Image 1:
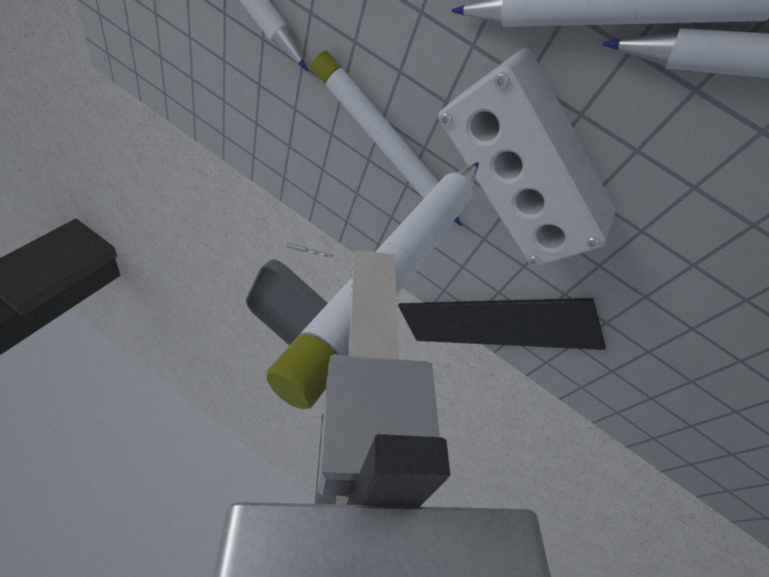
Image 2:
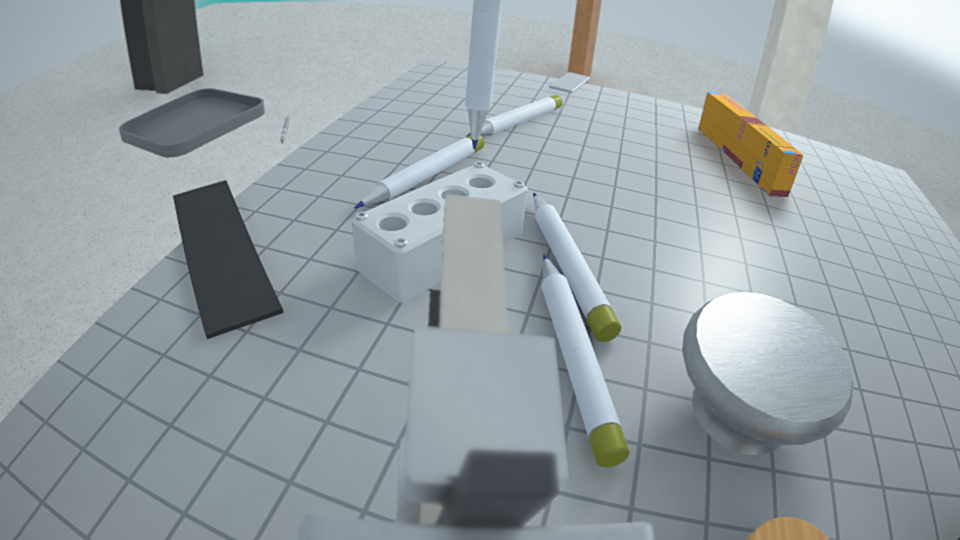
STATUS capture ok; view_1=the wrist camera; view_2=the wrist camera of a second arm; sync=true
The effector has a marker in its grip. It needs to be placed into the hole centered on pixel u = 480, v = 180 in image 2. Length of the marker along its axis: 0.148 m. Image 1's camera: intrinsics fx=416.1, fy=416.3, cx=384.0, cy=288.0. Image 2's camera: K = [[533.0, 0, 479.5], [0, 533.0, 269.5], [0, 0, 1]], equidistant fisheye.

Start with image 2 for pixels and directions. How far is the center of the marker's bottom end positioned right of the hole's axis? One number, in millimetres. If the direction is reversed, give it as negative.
-5.4
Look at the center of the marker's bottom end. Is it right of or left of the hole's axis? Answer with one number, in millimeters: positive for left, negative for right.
5.4
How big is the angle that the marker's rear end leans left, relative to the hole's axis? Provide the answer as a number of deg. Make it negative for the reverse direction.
-1.3
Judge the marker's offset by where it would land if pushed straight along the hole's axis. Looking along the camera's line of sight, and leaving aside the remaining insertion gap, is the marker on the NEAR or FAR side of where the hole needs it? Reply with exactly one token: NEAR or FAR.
NEAR
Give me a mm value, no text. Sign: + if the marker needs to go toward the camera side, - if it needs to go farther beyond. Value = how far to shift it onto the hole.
-8.3
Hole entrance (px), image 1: [483, 127]
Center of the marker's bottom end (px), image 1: [477, 163]
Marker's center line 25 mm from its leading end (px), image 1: [458, 186]
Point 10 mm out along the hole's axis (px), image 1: [476, 135]
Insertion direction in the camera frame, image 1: [0.50, -0.61, 0.62]
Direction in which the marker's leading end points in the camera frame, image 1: [0.48, -0.60, 0.64]
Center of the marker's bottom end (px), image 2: [474, 148]
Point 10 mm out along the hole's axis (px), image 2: [481, 167]
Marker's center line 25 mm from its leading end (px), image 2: [477, 111]
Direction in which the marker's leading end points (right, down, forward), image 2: [-0.08, 0.78, 0.63]
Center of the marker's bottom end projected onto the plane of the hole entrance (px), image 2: [471, 186]
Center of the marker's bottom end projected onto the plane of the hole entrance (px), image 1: [495, 142]
